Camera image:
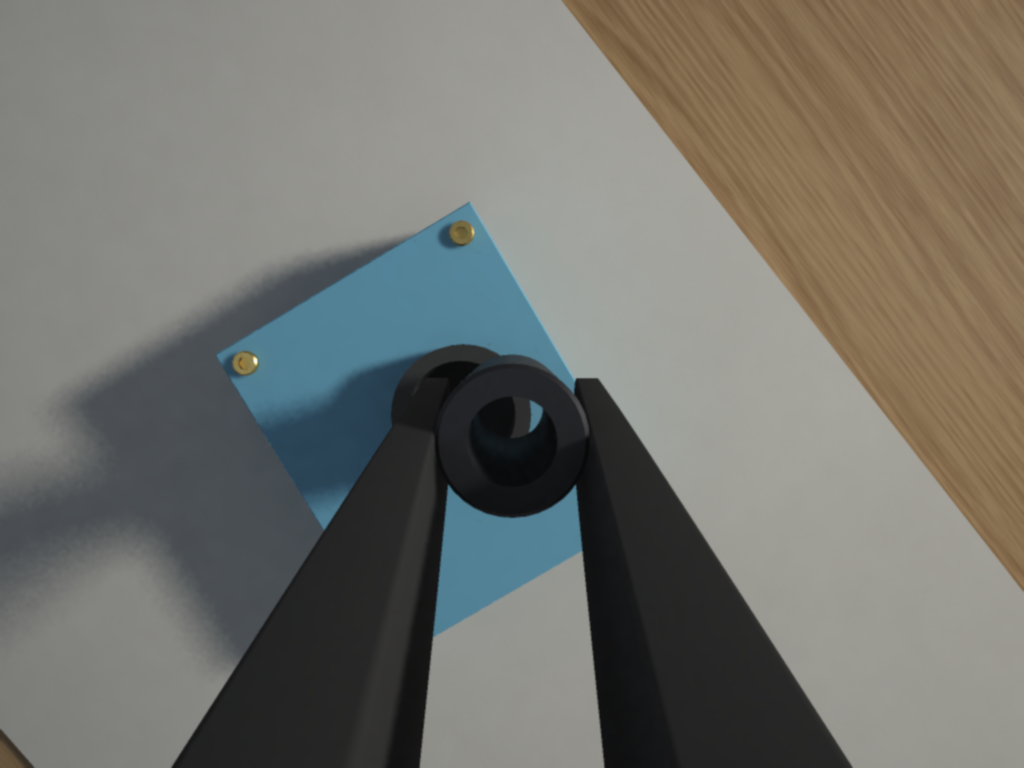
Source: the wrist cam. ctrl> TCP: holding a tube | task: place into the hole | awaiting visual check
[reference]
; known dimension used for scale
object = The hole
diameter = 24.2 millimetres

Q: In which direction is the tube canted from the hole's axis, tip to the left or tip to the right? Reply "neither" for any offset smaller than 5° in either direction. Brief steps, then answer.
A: Tip at (512, 407)
50 mm back along its center line: (512, 440)
If it were straight, that would be at (512, 440)
The difference has a component of 0.0 px to the left
At about 7.08 px/mm, that's 0.0 / 7.08 = 0.0 mm
Its back end leans asin(0.0 / 50) = 0° that way
Answer: neither

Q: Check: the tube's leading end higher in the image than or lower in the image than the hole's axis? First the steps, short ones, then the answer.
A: Tip at (512, 407), hole at (461, 415)
Gap along the axis ≈ 11.6 mm
Pushed straight in, it lands at (512, 402)
Its miss has a component of 12.8 px toward the top of the picture
Scale that way ≈ 4.5 px/mm
Offset = 12.8 / 4.5 = 2.8 mm
Answer: Higher
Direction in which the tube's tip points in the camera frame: [0.00, -0.06, 1.00]
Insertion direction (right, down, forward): [0.00, -0.06, 1.00]
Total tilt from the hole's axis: 0°
